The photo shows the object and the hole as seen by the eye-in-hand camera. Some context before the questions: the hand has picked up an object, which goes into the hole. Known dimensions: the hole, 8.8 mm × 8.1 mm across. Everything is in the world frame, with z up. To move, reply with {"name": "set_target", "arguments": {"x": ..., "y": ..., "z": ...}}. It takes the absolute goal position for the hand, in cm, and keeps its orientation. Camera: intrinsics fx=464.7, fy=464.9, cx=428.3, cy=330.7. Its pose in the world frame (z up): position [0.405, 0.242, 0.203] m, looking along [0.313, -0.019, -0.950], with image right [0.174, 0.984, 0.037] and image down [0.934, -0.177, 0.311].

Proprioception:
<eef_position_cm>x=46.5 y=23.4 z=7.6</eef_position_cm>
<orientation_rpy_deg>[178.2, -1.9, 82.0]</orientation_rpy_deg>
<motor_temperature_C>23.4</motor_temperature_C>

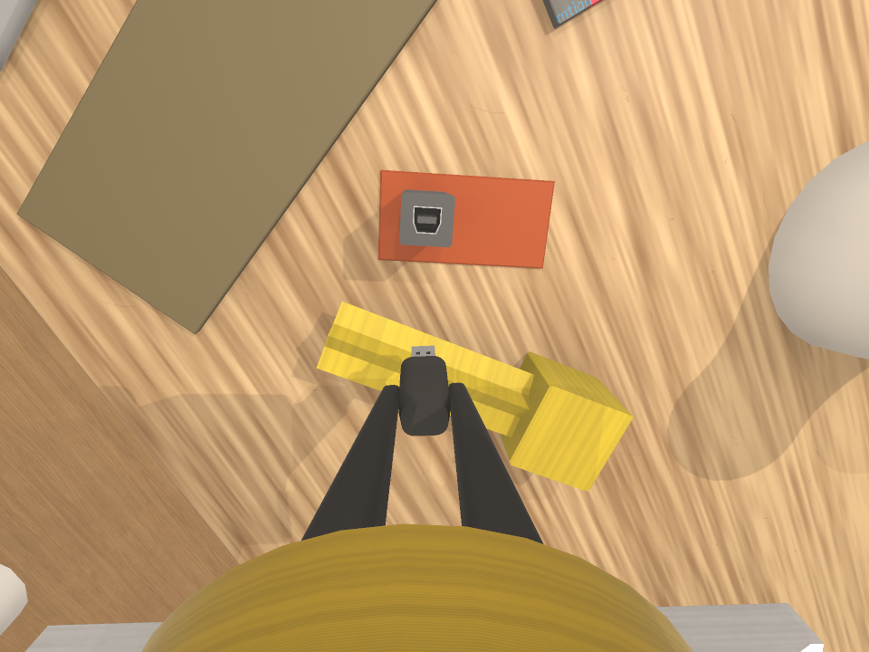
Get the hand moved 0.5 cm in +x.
{"name": "set_target", "arguments": {"x": 47.0, "y": 23.4, "z": 7.6}}
